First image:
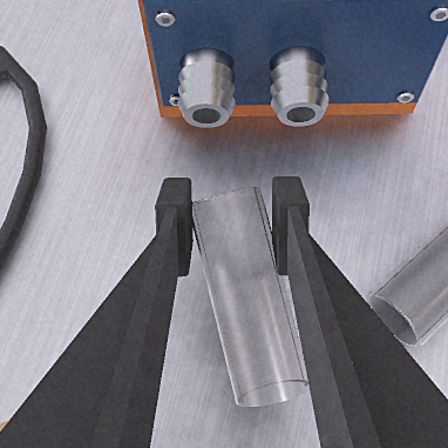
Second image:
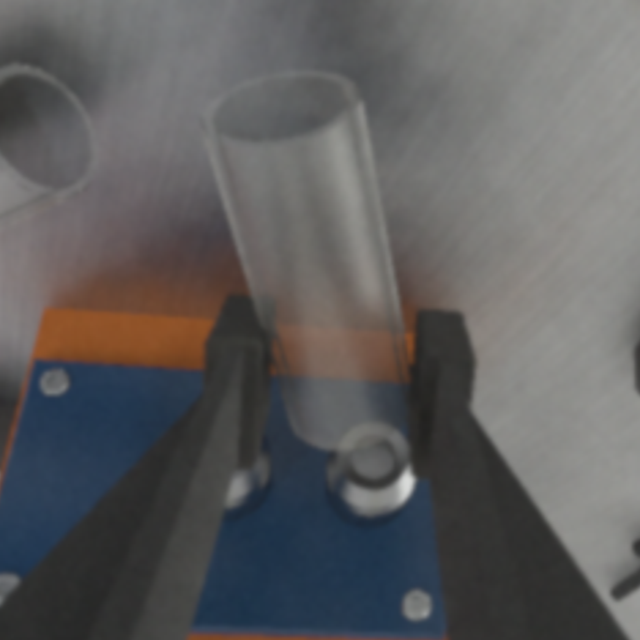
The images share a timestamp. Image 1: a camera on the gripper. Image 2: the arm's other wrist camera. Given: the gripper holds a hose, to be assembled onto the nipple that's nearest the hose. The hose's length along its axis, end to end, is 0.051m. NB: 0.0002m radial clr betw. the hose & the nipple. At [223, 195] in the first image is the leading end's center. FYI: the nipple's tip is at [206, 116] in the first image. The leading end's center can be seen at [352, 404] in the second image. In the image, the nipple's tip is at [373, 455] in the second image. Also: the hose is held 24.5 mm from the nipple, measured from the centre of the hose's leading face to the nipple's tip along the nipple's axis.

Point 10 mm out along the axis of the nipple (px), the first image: [206, 147]
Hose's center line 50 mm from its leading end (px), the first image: [272, 389]
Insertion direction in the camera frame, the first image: [0.00, -0.88, 0.47]
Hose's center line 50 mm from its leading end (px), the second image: [282, 112]
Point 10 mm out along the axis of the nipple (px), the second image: [377, 435]
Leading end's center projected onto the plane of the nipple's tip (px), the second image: [346, 458]
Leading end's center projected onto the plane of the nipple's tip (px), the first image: [223, 114]

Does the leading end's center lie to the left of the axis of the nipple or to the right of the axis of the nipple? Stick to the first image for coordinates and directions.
Right

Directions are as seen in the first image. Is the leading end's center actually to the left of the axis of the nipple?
No

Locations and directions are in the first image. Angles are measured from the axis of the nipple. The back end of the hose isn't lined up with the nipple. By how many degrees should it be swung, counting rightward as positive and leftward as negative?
-14°

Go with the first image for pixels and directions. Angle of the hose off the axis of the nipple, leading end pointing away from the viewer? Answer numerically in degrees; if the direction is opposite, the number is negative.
-22

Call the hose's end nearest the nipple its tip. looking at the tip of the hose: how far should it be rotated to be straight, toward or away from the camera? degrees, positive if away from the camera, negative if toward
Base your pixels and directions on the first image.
+22°
